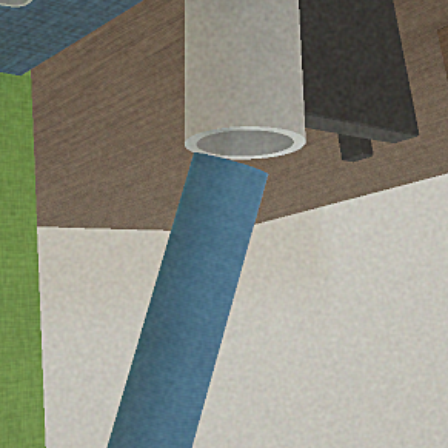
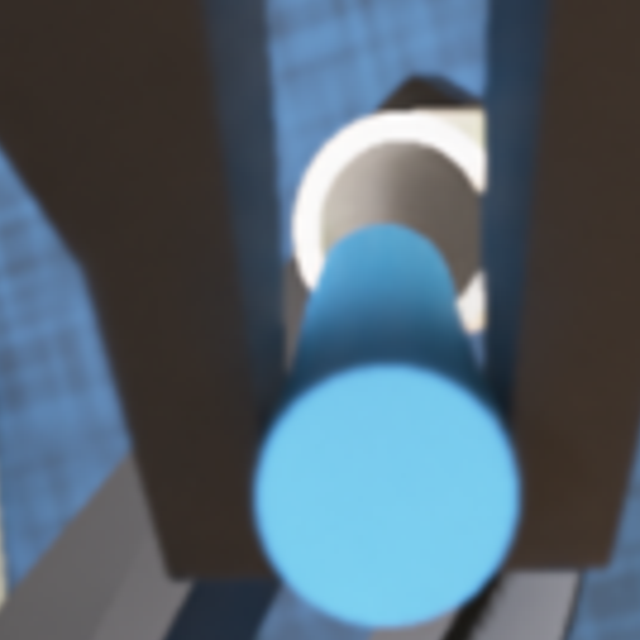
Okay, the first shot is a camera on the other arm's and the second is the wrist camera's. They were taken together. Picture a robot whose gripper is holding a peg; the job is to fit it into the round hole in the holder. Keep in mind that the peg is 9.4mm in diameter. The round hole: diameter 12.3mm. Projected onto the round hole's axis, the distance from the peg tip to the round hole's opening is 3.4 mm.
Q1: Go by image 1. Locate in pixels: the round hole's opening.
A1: (245, 144)
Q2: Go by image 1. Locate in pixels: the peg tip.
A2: (230, 163)
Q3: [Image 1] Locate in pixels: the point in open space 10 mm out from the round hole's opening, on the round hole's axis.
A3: (246, 222)
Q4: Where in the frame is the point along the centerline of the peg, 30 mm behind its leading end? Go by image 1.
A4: (159, 414)
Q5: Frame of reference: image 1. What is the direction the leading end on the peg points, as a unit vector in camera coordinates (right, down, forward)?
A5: [0.28, -0.95, 0.15]
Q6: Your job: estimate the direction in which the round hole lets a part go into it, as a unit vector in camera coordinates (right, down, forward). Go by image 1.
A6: [-0.01, -0.95, 0.32]
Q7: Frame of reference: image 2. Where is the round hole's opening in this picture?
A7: (401, 232)
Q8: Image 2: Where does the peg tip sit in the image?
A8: (382, 296)
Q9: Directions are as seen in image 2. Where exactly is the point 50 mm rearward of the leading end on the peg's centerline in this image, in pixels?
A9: (384, 391)
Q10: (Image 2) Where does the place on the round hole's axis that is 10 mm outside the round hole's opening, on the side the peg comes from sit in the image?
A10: (351, 240)
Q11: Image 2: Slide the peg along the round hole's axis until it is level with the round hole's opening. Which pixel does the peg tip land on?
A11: (399, 292)
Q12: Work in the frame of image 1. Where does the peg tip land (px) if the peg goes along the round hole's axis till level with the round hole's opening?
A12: (230, 136)
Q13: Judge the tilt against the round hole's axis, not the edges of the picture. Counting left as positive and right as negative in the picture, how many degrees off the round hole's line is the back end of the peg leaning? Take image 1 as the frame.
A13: 17.1°
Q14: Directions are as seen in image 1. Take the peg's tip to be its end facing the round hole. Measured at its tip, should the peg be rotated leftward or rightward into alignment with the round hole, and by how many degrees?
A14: Leftward, 17.1°
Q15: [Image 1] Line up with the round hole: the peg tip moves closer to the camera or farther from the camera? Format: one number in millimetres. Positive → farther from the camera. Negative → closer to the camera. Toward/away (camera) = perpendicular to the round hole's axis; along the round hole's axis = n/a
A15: 3.6
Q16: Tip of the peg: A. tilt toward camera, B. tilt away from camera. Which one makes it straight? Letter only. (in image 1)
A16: B
